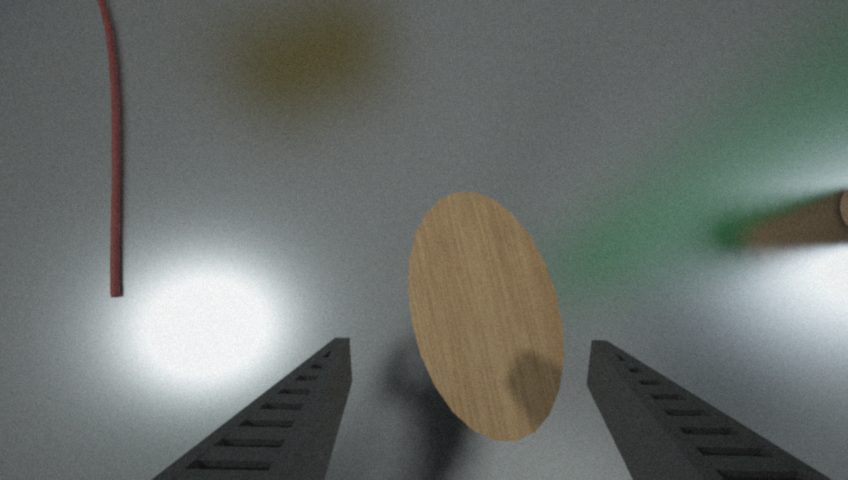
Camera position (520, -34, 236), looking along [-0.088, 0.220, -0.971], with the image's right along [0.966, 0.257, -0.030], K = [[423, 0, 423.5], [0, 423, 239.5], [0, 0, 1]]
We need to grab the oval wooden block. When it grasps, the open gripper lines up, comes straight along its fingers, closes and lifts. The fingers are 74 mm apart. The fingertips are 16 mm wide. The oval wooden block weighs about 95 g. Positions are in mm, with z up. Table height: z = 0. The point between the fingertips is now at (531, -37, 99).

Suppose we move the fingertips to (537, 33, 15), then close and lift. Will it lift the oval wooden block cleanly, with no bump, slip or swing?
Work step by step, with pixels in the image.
Open fingertips: (430, 225) and (568, 226)
Their height above the table: 15 mm
Way in: a finger hits the oval wooden block at (423, 246).
Answer: No.

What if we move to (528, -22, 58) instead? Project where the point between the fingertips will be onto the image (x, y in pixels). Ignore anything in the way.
(463, 316)

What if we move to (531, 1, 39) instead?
(478, 272)

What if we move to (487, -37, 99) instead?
(336, 324)

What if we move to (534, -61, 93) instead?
(460, 440)

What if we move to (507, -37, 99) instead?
(395, 341)

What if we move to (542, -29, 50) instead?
(491, 342)

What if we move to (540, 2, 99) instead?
(524, 248)
